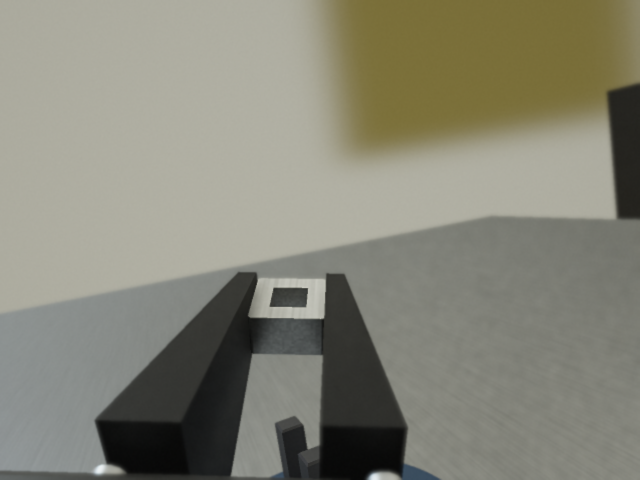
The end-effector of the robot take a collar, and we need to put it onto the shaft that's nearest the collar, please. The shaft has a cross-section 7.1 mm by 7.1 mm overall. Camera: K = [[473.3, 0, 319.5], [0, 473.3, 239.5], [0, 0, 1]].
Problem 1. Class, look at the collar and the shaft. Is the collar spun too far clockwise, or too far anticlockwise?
clockwise
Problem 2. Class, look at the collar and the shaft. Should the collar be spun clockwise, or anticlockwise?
anticlockwise
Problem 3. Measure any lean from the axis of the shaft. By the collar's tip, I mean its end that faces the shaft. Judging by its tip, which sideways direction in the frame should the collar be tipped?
Right
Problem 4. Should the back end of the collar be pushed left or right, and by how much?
Left, 6°
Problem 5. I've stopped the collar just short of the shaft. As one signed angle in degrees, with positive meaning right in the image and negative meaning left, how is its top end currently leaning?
6°
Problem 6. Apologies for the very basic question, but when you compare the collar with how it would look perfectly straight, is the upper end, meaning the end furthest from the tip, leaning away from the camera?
No
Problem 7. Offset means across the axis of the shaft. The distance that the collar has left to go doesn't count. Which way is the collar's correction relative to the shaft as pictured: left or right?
Right
